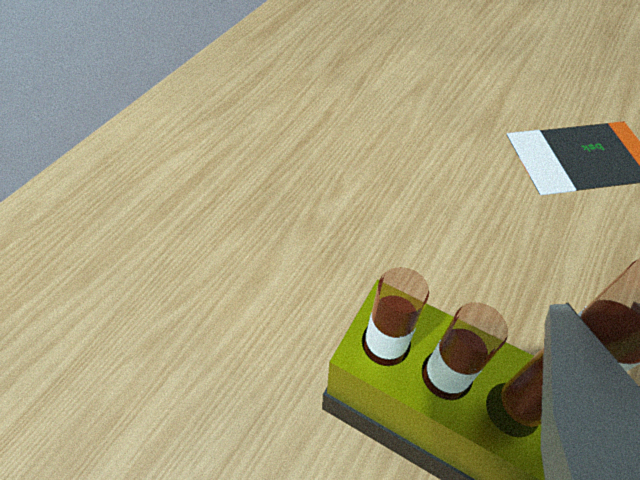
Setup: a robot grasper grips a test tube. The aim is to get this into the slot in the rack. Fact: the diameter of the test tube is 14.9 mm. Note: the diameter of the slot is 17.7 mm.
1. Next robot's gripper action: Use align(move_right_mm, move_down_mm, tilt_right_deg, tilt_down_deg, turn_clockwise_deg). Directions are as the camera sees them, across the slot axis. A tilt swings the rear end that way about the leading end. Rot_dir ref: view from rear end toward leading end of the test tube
align(0.5, -0.9, 0, 0, 0)
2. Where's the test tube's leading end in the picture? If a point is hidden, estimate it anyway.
(524, 402)
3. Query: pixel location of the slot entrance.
(513, 409)
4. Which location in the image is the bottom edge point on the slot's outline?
(519, 437)
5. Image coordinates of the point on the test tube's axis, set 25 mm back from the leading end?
(559, 375)
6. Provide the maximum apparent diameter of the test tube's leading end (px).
49
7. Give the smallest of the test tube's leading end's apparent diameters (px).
38
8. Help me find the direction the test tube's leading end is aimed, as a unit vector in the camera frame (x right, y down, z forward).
[-0.01, 0.57, 0.82]
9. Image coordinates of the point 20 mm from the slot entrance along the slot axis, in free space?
(536, 390)
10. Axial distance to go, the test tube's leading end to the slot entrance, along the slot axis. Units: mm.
11 mm
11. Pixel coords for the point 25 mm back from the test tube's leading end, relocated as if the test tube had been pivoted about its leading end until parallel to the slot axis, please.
(559, 375)
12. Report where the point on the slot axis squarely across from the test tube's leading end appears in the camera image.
(525, 399)
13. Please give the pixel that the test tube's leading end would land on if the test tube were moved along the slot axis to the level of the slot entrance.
(512, 411)
